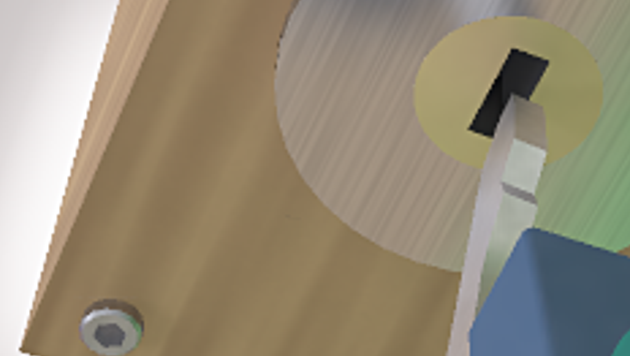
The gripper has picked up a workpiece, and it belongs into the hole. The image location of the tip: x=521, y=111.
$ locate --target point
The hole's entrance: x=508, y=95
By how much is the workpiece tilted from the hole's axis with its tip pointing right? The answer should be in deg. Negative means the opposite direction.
7
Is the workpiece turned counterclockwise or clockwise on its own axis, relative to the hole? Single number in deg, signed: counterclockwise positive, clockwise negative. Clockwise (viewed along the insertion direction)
2
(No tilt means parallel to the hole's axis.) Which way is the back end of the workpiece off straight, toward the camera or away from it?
Toward the camera, by 3°.
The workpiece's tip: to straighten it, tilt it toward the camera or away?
Toward, by 3°.
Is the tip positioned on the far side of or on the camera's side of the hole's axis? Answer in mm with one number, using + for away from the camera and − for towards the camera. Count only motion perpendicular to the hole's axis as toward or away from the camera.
0.4
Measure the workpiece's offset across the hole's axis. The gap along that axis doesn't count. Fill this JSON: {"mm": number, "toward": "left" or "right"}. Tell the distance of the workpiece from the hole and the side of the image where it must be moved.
{"mm": 0.8, "toward": "left"}
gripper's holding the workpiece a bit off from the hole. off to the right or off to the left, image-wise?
to the right
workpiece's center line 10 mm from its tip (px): x=507, y=200
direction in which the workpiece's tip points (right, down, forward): [0.12, -0.46, 0.88]
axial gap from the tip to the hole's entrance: 1.3 mm
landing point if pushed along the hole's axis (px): x=521, y=99
